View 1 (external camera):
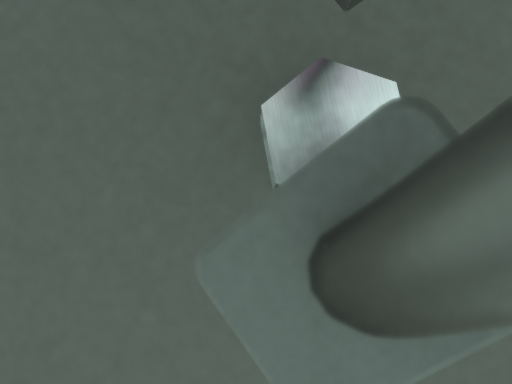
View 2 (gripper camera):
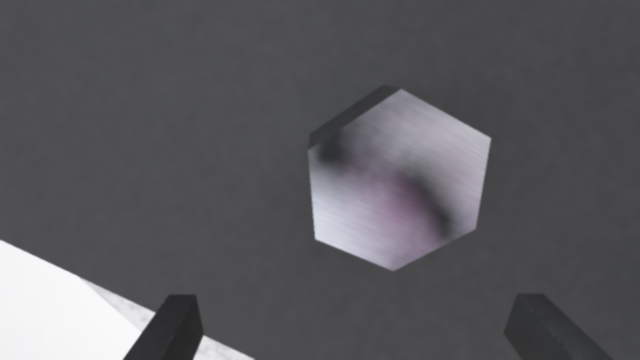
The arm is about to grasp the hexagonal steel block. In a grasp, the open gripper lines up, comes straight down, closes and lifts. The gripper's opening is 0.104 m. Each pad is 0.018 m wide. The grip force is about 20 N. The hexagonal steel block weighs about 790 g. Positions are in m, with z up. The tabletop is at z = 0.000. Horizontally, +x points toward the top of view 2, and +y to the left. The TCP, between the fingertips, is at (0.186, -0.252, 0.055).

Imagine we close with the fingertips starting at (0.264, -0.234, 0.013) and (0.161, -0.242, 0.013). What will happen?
It slips out of the fingers as they lift.
